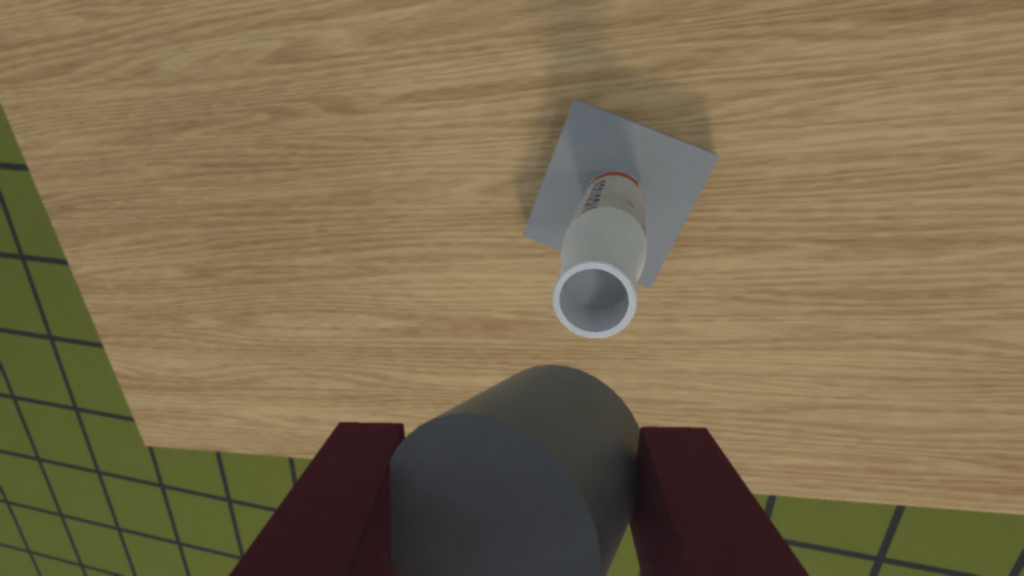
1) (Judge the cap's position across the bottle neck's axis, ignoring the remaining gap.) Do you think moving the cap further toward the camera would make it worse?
No
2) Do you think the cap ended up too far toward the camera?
No
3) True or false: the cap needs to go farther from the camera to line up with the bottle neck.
False
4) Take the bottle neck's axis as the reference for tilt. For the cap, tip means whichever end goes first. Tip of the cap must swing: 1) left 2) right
1
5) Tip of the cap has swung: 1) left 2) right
2
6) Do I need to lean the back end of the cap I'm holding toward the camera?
No.
